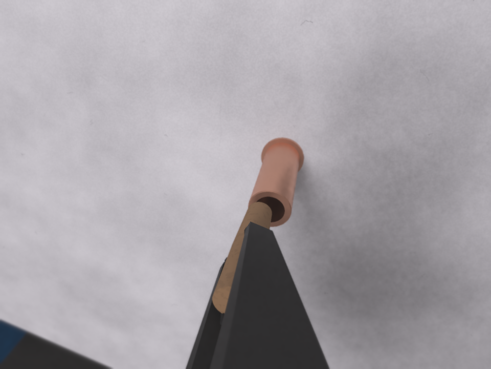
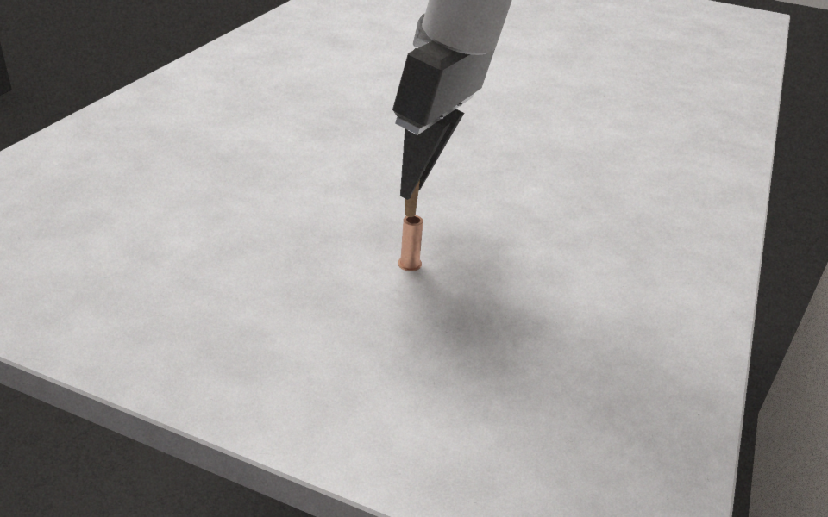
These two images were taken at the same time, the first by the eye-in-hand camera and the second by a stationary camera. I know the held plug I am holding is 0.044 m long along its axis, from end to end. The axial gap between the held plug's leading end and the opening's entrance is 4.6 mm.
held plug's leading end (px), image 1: [259, 212]
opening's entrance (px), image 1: [269, 209]
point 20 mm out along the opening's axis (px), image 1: [261, 242]
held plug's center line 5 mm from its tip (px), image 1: [257, 220]
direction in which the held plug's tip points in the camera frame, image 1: [0.19, -0.50, 0.85]
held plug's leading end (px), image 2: [410, 214]
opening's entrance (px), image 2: [413, 219]
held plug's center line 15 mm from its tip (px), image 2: [411, 199]
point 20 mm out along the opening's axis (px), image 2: [414, 199]
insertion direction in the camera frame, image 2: [-0.07, 0.81, 0.58]
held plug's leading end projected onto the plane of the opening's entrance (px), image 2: [409, 218]
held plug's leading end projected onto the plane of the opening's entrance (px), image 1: [261, 205]

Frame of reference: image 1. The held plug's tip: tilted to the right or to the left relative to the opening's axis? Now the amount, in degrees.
0°
